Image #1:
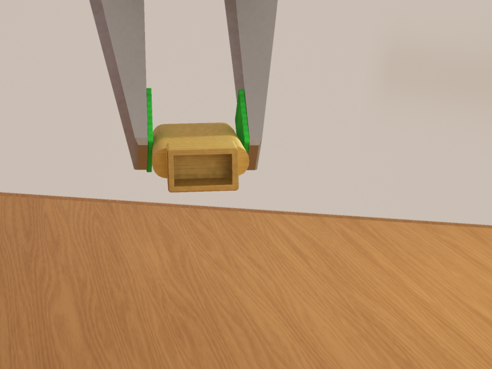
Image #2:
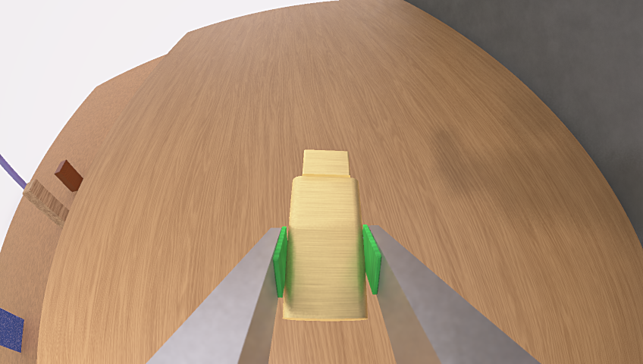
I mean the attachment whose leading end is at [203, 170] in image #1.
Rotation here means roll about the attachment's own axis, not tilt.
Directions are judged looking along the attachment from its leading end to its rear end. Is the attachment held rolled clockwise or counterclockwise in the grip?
counterclockwise
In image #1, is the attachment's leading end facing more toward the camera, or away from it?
toward
